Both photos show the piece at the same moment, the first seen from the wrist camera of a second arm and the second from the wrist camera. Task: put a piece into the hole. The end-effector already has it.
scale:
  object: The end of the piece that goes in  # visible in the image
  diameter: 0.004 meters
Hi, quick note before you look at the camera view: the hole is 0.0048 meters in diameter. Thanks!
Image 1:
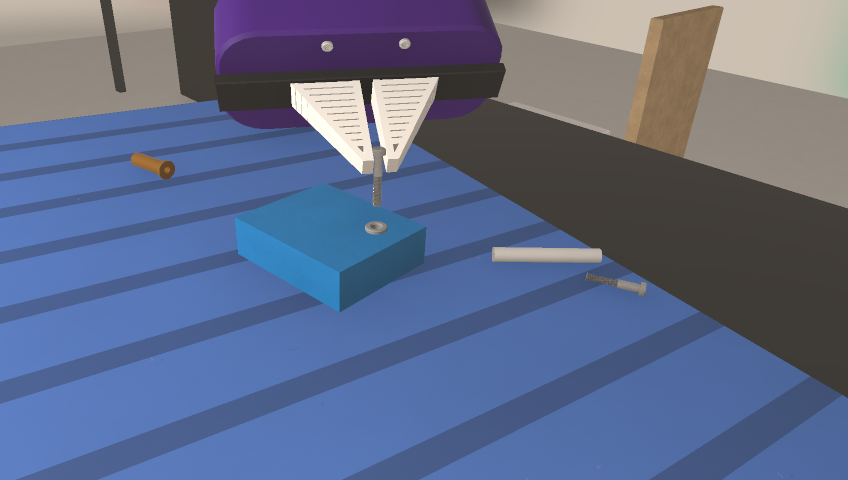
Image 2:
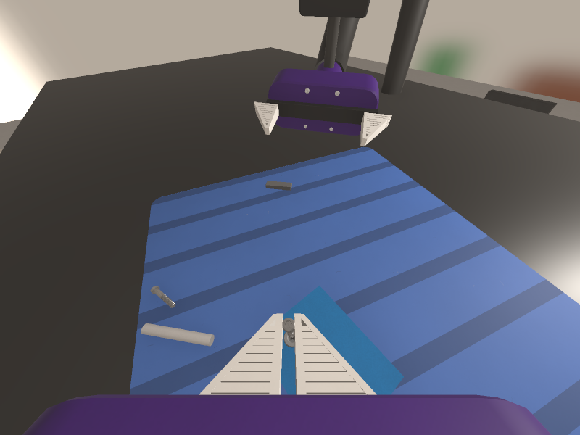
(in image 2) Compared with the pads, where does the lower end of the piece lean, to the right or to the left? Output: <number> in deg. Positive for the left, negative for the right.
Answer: -3
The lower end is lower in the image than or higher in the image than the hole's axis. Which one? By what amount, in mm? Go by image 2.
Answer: 0.6 mm lower
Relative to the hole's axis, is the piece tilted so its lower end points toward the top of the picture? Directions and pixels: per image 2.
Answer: yes
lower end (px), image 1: (376, 205)
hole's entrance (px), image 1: (376, 226)
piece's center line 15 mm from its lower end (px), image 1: (377, 172)
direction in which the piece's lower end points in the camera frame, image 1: [-0.06, 0.91, 0.42]
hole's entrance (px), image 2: (291, 337)
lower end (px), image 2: (291, 334)
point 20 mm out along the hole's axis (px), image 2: (290, 328)
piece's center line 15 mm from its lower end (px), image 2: (289, 329)
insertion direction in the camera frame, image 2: [0.04, 0.68, 0.73]
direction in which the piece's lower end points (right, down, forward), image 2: [0.06, 0.63, 0.78]
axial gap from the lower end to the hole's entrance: 10.1 mm
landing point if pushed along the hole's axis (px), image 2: (291, 338)
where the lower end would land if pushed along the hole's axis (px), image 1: (376, 225)
